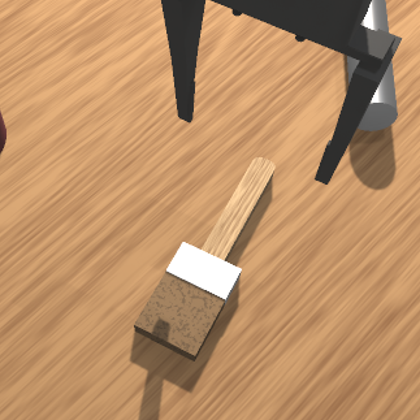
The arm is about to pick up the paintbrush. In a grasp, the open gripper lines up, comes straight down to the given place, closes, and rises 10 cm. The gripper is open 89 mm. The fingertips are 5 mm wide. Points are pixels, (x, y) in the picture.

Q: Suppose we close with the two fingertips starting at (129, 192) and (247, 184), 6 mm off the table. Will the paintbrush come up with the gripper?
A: No
